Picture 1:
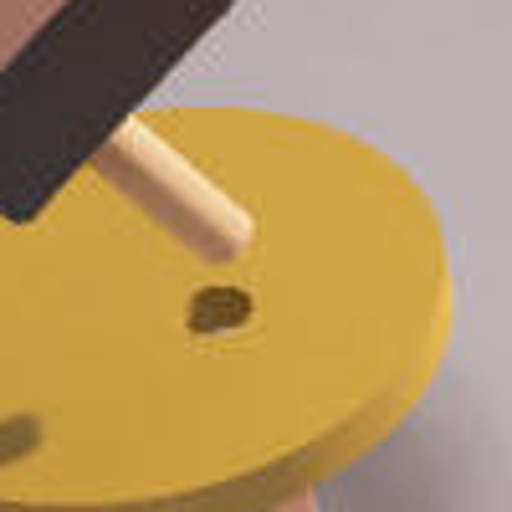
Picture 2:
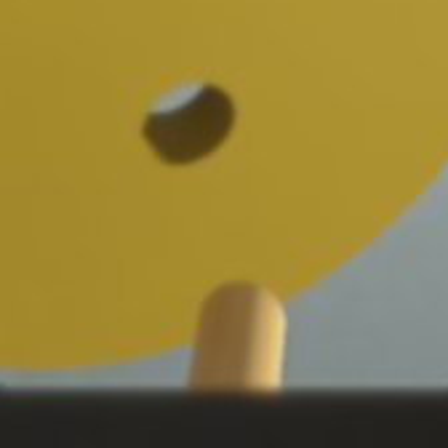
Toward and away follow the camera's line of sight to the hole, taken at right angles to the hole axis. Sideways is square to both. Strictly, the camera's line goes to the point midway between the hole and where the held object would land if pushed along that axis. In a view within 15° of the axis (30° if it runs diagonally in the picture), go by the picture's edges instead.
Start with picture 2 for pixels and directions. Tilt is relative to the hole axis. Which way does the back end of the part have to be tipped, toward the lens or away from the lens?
Away from the lens
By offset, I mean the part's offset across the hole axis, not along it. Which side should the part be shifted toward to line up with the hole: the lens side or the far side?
the lens side
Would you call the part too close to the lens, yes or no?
No
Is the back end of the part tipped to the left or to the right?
left
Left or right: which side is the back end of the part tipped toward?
Left
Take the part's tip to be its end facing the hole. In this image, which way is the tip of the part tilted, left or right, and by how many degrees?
Right, 18 degrees
